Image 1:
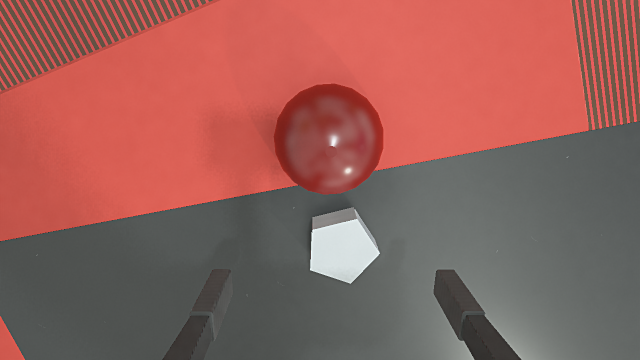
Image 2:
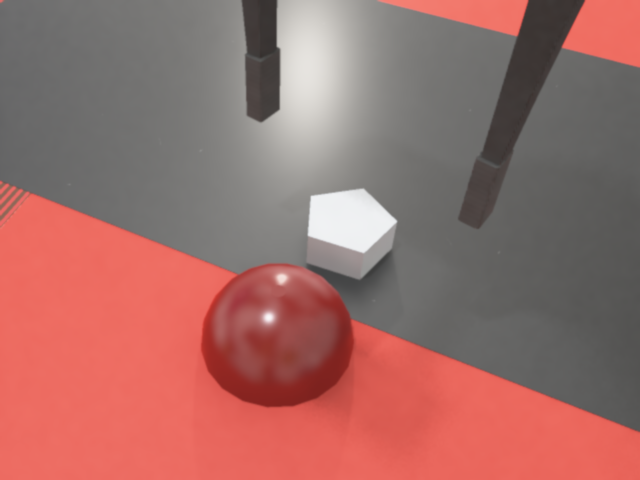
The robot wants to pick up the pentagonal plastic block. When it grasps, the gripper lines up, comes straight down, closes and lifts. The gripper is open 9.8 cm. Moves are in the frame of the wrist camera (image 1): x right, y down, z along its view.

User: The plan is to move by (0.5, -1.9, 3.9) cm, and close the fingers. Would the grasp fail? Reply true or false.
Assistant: true
